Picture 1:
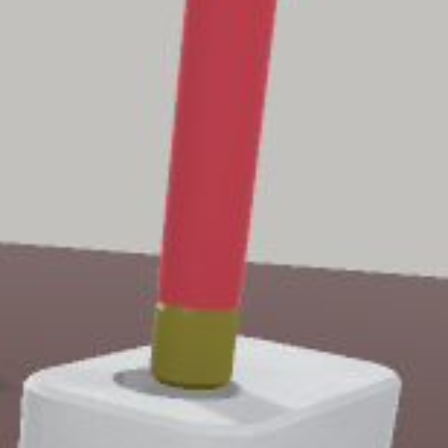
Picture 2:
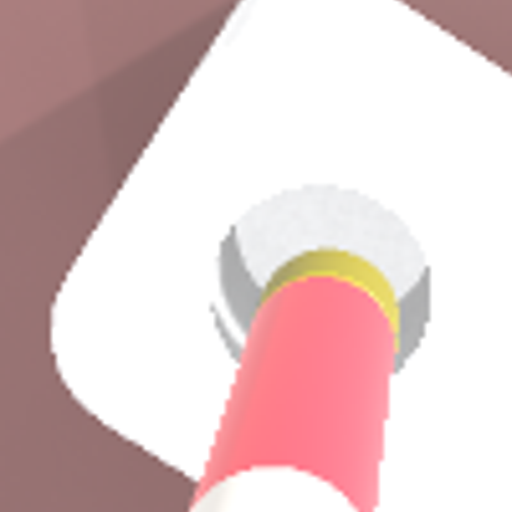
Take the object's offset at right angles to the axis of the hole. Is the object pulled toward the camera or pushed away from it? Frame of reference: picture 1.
pushed
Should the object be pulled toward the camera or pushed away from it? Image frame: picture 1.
pulled
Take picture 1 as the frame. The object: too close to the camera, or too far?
Too far
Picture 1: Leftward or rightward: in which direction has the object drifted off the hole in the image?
Rightward
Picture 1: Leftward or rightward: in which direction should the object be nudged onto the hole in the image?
Leftward
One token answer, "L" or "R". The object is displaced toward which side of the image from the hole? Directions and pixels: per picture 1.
R
